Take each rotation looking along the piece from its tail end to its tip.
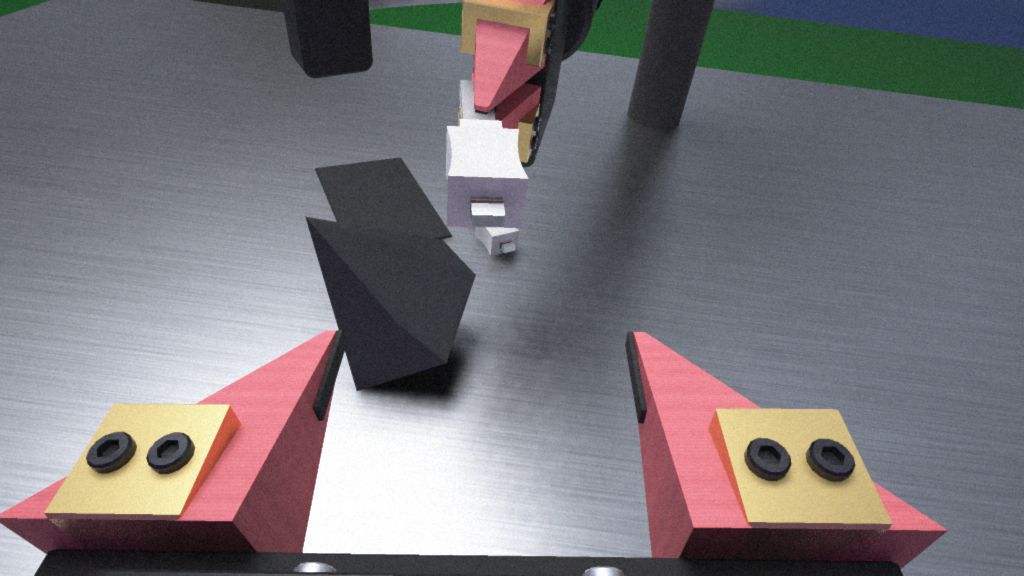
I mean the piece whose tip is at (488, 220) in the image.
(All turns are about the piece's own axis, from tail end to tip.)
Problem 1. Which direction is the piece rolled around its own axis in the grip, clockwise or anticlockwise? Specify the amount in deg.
0 deg
